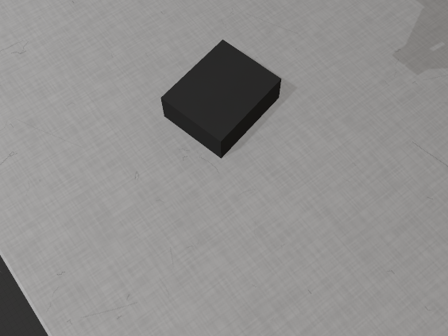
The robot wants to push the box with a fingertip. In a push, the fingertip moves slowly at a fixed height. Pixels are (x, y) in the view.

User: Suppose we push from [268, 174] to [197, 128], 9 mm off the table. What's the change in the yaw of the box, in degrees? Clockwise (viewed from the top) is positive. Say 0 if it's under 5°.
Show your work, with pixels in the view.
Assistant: In the view, it goes mostly left.
The center of mass is at [221, 97].
The push's line passes below the center of mass.
Pushing left, below the center of mass, turns it clockwise.
Answer: 39
